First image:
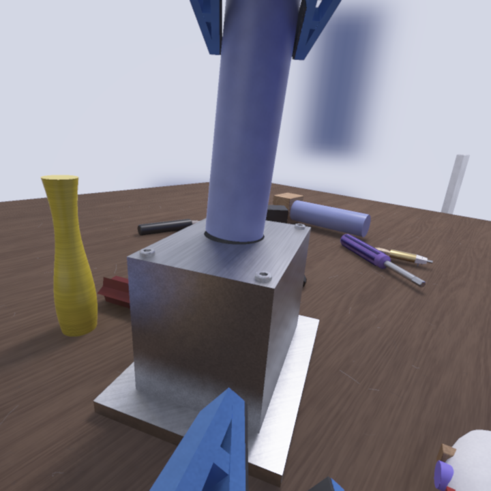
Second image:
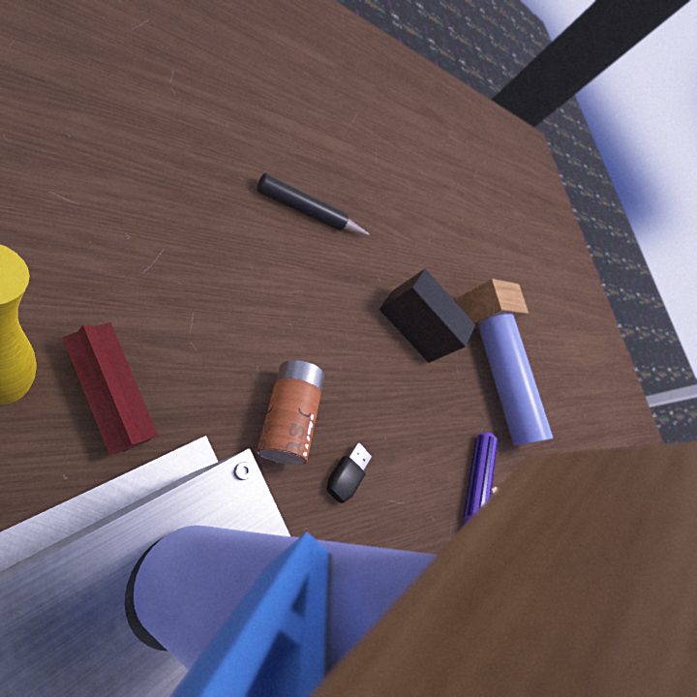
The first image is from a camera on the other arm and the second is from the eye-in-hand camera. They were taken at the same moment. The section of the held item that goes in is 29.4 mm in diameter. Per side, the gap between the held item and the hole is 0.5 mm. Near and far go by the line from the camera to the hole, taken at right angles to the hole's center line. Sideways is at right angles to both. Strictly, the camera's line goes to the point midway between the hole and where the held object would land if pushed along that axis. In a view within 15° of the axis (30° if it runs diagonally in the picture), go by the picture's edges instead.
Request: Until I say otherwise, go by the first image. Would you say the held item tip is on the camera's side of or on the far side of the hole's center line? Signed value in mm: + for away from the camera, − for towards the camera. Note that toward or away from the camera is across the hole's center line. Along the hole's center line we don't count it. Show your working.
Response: The first image: leading end at [234, 230], hole at [234, 234]
The second image: leading end at [189, 580], hole at [183, 587]
Let g be the gap along the axis, d the offset away from the first image's camera, and s the offset to the right in the first image
s ≈ -0.1 mm
In the first image it looks 1.7 mm out along the axis: 0.95 g + 0.3 d = 1.7
In the second image it looks -1.9 mm across the axis (down is positive): -0.94 d + 0.34 s = -1.9
Solving: g = 1.2 mm, d = 2.0 mm
Answer: 2.0

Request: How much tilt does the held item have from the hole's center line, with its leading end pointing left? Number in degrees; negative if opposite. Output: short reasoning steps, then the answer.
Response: Leading end at [234, 230]
50 mm back along its center line: [247, 126]
If it were straight, that would be at [240, 125]
The difference has a component of 7.3 px right
At about 2.21 px/mm, that's 7.3 / 2.21 = 3.3 mm
Its rear end leans asin(3.3 / 50) = 4° that way, so its leading end points left
Answer: 4

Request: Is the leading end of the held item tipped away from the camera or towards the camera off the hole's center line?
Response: away
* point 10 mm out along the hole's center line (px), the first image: [235, 215]
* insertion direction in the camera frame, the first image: [-0.06, 0.94, 0.33]
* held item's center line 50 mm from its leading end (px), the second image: [270, 616]
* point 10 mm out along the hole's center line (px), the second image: [194, 590]
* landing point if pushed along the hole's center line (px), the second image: [188, 580]
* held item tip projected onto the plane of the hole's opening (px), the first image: [234, 233]

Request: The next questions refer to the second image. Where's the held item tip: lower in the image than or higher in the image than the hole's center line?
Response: higher

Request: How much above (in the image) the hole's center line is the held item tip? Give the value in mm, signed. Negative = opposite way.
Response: 1.9
